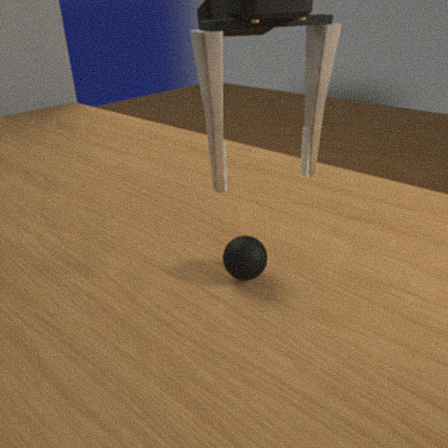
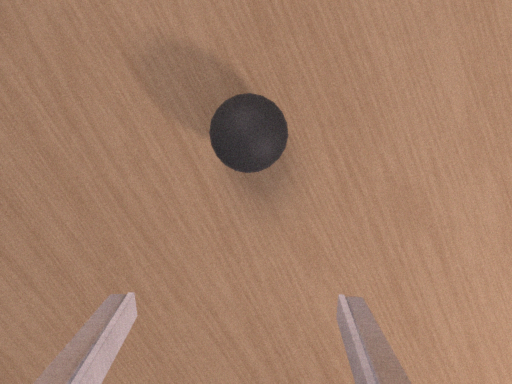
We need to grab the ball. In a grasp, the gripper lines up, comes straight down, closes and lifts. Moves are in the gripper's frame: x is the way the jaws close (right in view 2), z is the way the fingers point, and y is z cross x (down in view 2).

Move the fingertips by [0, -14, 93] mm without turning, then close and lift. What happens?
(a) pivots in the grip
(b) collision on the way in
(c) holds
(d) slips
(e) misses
e

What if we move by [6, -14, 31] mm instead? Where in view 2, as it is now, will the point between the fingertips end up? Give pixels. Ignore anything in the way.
[256, 231]

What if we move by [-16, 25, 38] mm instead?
[210, 299]

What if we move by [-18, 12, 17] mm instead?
[196, 303]

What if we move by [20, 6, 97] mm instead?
[281, 216]

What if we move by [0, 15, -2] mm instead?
[236, 342]

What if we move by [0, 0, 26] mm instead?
[240, 266]

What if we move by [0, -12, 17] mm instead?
[238, 250]
